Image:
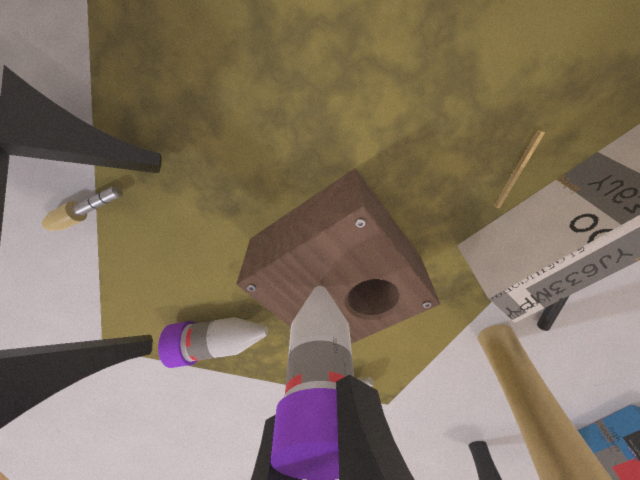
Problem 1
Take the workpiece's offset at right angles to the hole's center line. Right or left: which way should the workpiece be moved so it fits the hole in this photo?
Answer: right

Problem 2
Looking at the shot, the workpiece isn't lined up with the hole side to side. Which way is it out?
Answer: Left

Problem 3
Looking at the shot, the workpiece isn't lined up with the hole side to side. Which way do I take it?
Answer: Right

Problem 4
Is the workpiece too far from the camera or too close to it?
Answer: Too close to the camera, by 14 mm.

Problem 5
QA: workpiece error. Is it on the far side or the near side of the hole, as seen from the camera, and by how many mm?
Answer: Near side, 14 mm

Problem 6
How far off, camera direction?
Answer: 14 mm too close to the camera.
